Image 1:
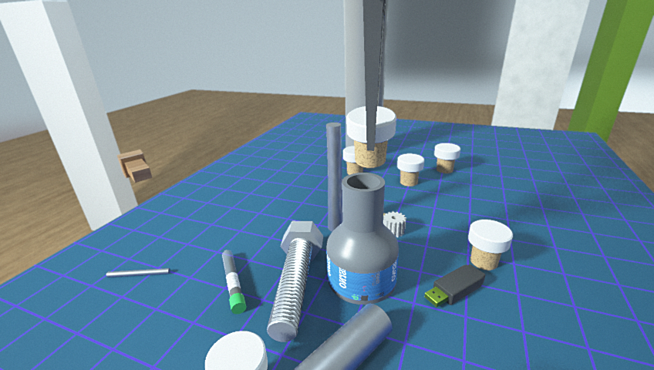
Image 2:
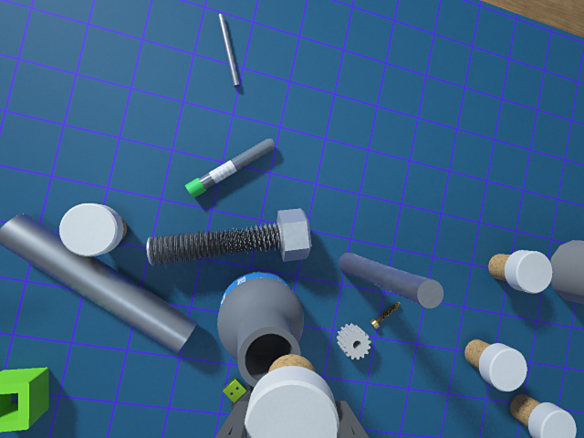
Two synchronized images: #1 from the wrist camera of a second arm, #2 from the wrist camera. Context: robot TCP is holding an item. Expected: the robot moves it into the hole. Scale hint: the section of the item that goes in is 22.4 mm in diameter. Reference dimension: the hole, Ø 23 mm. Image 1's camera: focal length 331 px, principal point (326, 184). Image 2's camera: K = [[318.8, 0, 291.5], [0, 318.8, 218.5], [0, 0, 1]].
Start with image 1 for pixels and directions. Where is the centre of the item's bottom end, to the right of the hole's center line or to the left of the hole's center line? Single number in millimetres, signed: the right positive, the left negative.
4
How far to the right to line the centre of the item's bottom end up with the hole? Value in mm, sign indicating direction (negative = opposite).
-4
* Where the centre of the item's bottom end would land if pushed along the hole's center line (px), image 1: (369, 176)
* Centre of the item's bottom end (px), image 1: (370, 159)
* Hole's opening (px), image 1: (363, 181)
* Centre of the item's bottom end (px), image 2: (292, 379)
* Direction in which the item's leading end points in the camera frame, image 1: [0.05, 0.80, 0.59]
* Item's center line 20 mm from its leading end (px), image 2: (292, 406)
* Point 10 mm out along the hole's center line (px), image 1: (363, 168)
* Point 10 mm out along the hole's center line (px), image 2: (271, 368)
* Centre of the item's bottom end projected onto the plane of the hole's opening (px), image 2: (287, 365)
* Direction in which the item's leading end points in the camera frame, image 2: [0.00, 0.00, 1.00]
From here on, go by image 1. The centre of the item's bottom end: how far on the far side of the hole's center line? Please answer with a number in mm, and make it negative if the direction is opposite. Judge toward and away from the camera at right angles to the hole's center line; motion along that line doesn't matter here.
8
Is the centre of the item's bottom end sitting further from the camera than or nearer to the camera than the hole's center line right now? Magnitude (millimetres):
8 mm further
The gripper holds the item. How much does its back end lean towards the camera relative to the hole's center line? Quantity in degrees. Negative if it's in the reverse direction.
9
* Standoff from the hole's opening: 13 mm
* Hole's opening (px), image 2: (269, 358)
